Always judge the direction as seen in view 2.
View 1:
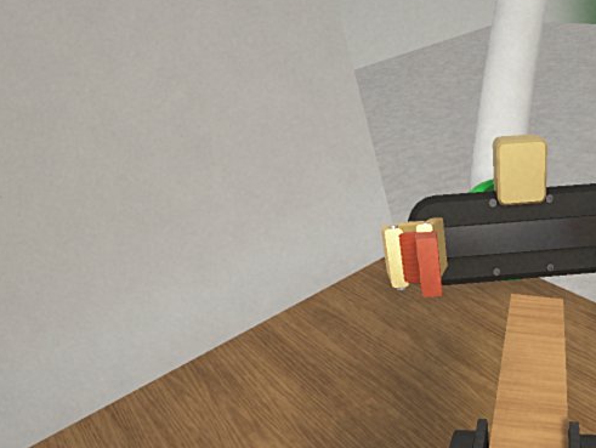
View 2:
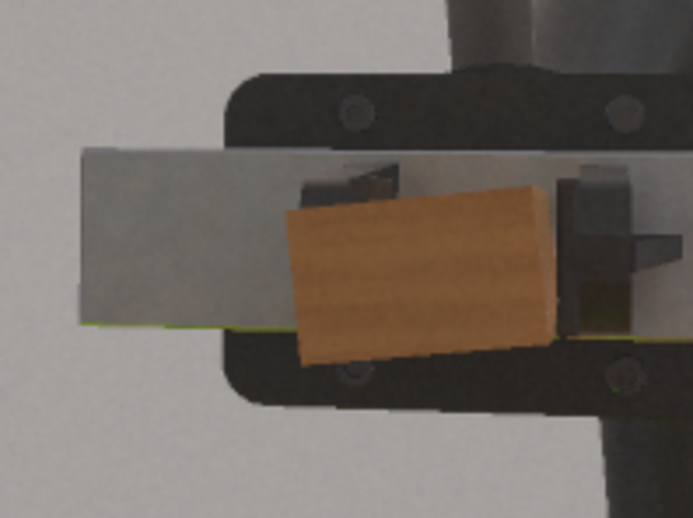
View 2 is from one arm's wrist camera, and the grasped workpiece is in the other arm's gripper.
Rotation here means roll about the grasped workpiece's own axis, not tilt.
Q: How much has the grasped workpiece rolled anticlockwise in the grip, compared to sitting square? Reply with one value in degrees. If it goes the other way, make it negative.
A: +7
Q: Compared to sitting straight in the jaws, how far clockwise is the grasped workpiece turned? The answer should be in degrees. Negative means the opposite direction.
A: -7
